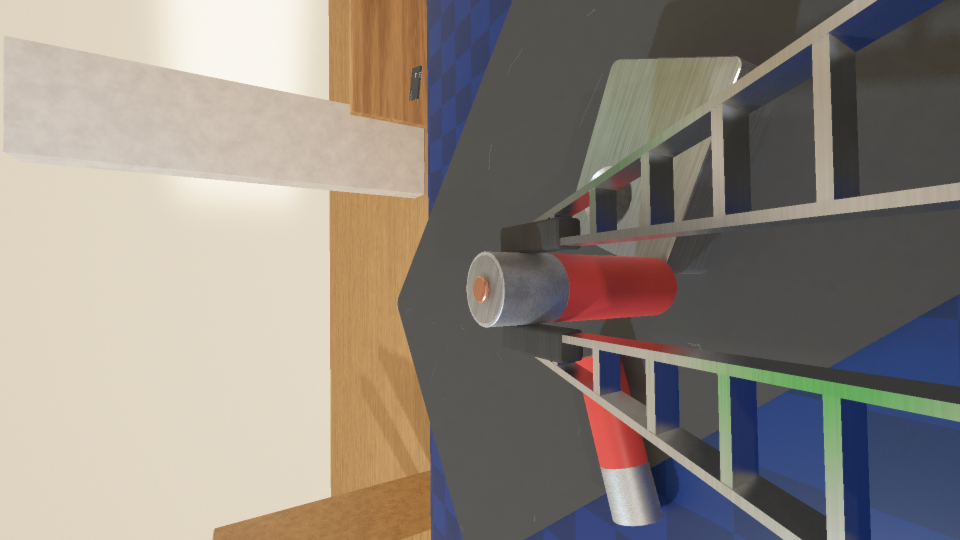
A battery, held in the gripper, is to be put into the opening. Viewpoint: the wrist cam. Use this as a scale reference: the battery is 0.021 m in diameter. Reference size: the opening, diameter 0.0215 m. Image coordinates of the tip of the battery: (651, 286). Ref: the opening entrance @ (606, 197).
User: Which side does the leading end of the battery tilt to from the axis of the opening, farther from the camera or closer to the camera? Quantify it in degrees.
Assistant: 1° closer
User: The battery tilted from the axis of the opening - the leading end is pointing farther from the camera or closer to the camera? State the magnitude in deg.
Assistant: 1° closer
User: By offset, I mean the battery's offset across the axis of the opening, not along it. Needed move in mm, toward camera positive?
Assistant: -27 mm
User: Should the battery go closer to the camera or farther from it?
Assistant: Farther
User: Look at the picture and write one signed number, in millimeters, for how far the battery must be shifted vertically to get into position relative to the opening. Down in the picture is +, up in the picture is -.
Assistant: -33 mm
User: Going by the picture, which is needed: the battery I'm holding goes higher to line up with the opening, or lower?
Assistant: higher
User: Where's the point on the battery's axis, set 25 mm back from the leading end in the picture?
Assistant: (601, 287)
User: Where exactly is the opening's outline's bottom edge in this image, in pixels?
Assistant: (604, 223)
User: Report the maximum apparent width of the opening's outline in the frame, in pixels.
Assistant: 53
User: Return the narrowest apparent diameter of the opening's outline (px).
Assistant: 39
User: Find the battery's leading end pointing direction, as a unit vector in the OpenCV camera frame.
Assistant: [0.87, 0.01, 0.49]
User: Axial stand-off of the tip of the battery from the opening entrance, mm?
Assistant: 2 mm
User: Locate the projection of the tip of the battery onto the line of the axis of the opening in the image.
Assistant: (602, 196)
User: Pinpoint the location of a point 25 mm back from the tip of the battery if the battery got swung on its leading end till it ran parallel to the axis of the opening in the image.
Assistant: (602, 287)
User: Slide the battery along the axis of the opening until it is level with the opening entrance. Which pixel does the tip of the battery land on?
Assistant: (655, 285)
